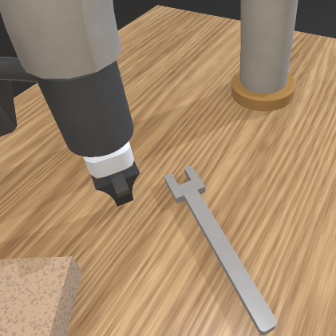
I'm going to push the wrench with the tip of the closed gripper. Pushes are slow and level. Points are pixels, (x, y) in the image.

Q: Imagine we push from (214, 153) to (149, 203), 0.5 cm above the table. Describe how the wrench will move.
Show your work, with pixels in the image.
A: In the image, it goes mostly left.
The center of mass is at (211, 230).
The push's line passes above the center of mass.
Pushing left, above the center of mass, turns it counterclockwise.
Answer: It slides, and turns counterclockwise by about 35° (seen from above).
